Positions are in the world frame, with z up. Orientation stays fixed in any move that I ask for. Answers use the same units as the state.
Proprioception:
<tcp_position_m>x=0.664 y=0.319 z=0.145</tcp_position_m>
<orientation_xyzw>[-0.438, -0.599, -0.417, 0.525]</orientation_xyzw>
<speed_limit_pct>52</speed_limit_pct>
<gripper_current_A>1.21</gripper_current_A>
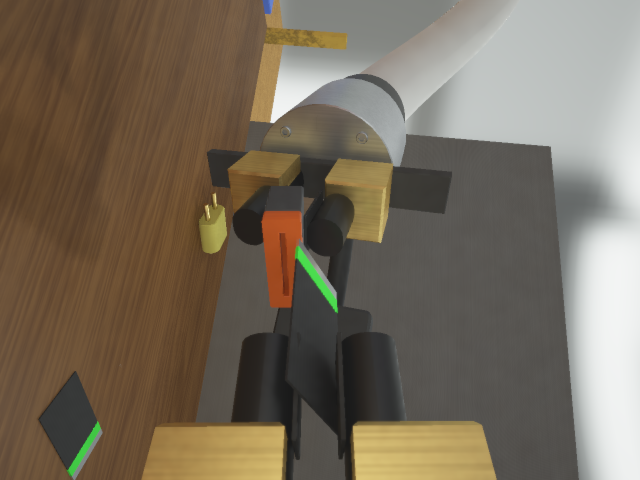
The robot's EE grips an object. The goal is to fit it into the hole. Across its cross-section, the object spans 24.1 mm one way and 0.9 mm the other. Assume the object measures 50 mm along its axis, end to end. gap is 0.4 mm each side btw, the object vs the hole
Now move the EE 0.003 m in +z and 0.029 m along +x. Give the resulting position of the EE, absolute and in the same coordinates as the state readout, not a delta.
x=0.693 y=0.319 z=0.148
